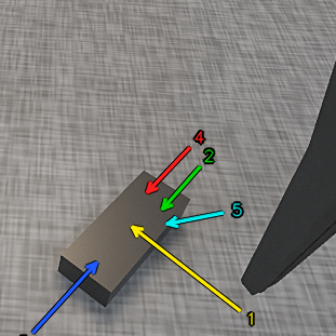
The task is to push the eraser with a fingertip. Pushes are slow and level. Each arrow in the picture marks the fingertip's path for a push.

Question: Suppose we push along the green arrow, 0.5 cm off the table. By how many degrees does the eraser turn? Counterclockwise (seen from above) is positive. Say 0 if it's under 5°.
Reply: 0
